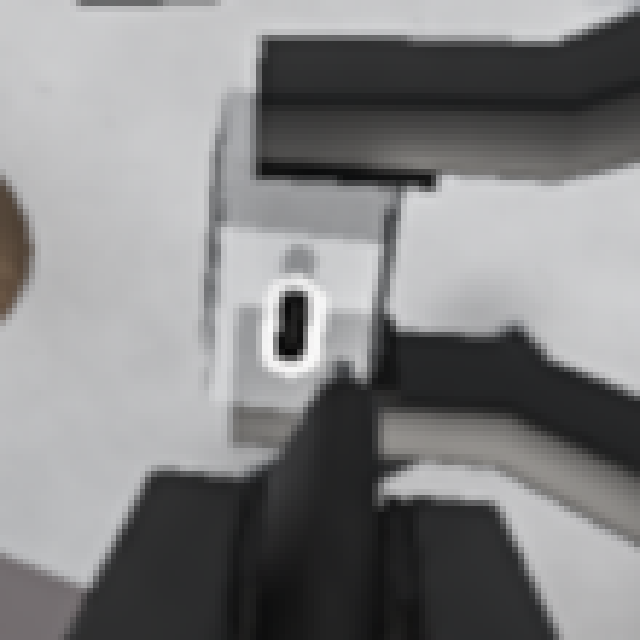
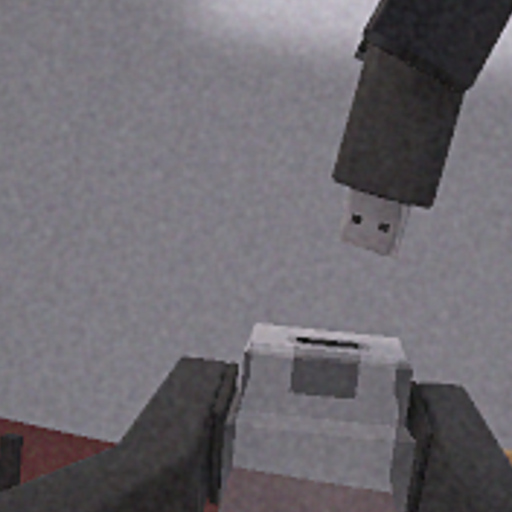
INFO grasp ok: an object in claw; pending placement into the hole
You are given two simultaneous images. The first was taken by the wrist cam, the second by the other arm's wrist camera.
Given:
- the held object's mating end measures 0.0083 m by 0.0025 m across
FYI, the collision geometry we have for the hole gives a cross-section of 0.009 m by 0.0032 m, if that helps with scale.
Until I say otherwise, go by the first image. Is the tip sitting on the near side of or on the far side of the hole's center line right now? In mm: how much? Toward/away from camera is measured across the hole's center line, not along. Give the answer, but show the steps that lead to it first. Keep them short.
The first image: tip at (326, 396), hole at (292, 326)
The second image: tip at (365, 248), hole at (328, 343)
Let g be the gap along the axis, d the offset away from the first image's camera, and s the offset to the right in the first image
s ≈ 3.5 mm
In the first image it looks 5.6 mm out along the axis: 0.6 g + 0.8 d - 0.02 s = 5.6
In the second image it looks 12.3 mm out along the axis: 0.97 g - 0.02 d - 0.24 s = 12.3
Solving: g = 13.5 mm, d = -3.0 mm
=> Near side, 3.0 mm

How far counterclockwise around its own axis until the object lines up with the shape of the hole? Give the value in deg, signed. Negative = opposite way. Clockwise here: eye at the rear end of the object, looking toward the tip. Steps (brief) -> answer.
Across its tip, its midline runs from (312, 390) to (339, 402)
Matched to the hole, that would run from (311, 395) to (340, 398)
So it's rolled about 20° clockwise
=> 20

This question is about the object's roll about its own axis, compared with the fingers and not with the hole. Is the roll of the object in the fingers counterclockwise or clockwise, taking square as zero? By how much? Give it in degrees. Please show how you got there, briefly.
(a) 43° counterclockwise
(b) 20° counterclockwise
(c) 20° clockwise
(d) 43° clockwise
Across its tip, its midline runs from (312, 390) to (339, 402)
Square in the fingers, that would run from (311, 395) to (340, 398)
So it's rolled about 20° clockwise
=> c

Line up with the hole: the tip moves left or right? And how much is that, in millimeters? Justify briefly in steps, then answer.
Tip at (326, 396), hole at (292, 326)
Gap along the axis ≈ 13.5 mm
Pushed straight in, it lands at (332, 303)
Its miss has a component of 37.6 px right
Scale that way ≈ 10.81 px/mm
Offset = 37.6 / 10.81 = 3.5 mm
=> Left, 3.5 mm

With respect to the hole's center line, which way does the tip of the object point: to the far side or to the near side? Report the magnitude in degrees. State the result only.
Far side, 9°

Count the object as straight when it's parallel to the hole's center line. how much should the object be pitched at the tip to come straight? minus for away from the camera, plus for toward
+9°
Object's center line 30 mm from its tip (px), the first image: (315, 619)
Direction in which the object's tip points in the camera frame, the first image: [0.01, -0.48, 0.88]
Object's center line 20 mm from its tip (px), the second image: (408, 95)
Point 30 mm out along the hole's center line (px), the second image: (354, 116)
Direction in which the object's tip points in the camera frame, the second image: [-0.27, 0.95, 0.16]
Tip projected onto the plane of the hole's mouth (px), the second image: (352, 352)
